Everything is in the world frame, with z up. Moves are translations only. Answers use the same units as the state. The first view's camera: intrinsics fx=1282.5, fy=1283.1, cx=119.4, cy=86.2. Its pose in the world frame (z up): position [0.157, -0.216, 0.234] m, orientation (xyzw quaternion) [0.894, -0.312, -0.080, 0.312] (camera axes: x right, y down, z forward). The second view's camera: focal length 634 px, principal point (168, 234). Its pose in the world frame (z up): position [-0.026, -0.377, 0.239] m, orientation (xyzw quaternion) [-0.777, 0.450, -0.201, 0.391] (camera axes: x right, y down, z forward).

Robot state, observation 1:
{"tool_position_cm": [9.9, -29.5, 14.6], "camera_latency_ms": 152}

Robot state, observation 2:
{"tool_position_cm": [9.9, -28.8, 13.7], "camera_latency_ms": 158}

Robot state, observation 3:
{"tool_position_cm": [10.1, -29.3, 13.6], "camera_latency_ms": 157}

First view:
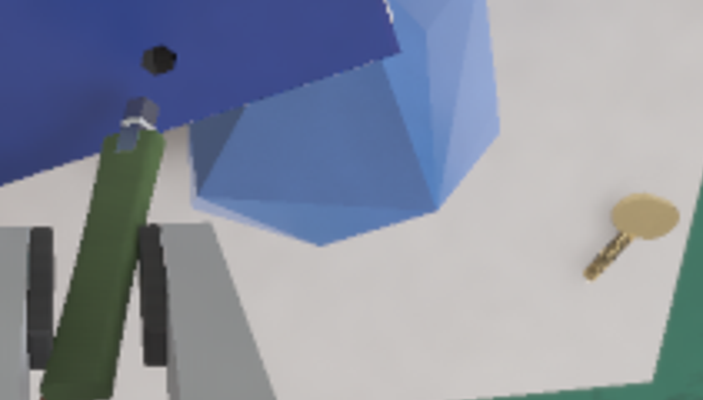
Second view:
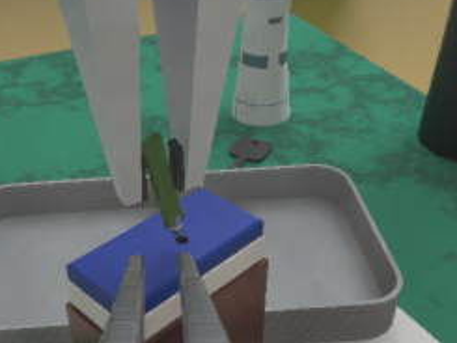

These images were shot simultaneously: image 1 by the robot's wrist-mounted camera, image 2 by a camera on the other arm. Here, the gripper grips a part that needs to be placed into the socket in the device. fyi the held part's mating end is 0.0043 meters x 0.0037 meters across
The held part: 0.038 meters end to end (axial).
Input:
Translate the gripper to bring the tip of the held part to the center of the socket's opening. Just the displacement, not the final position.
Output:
[0.3, 0.1, -0.6]

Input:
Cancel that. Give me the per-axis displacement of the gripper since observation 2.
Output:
[0.2, -0.5, -0.1]
